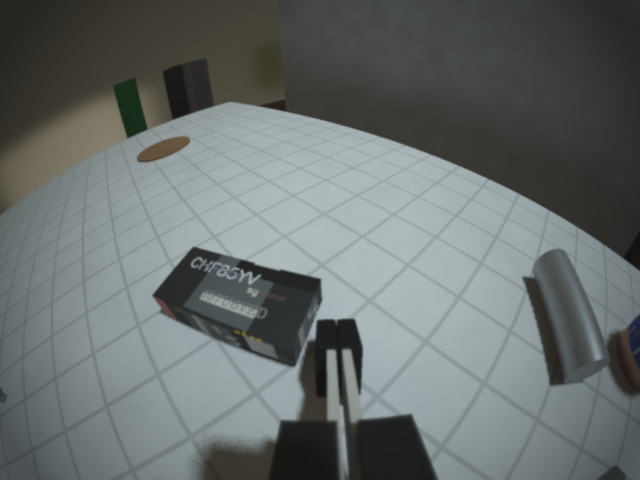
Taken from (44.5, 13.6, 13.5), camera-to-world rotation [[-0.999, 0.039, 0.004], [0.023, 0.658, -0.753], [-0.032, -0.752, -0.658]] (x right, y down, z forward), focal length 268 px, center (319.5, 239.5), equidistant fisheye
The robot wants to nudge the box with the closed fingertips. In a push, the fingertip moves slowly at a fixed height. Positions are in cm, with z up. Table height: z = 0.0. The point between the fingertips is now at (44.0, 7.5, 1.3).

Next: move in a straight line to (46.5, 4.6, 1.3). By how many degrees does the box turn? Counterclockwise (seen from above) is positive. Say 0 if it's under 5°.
14
